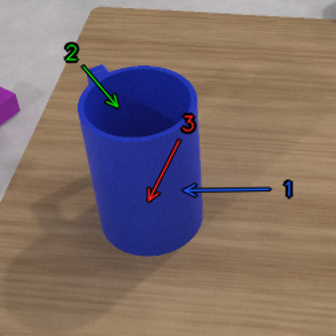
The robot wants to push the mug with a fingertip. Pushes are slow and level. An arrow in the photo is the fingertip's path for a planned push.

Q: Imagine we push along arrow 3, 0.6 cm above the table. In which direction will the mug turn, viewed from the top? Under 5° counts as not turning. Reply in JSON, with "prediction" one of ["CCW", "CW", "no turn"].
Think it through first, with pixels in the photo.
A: The push goes from (179, 140) to (148, 200).
In the photo, it goes mostly down.
The center of mass is at (141, 163). Projected to the push's height, it's at (146, 203).
The push's line passes through the center of mass.
Pushing down, through the center of mass, slides it with almost no turn.
Answer: {"prediction": "no turn"}
